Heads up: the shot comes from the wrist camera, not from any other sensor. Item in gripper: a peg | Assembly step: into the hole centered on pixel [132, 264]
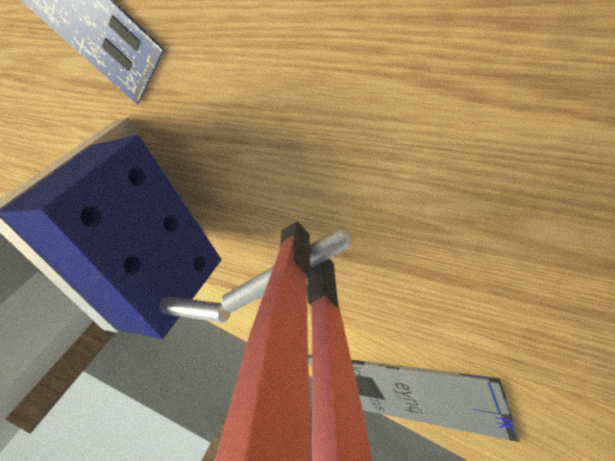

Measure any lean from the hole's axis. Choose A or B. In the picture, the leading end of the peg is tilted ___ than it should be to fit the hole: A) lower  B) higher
A
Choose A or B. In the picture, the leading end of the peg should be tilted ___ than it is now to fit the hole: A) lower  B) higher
B
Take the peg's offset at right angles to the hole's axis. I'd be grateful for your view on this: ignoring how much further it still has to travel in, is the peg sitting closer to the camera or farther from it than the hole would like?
farther
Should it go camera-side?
Yes.
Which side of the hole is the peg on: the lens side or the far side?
the far side
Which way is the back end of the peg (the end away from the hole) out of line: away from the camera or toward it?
Away from the camera
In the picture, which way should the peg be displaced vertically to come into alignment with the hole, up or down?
Up
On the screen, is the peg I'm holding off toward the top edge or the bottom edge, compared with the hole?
bottom
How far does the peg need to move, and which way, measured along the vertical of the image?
13.4 mm toward the top
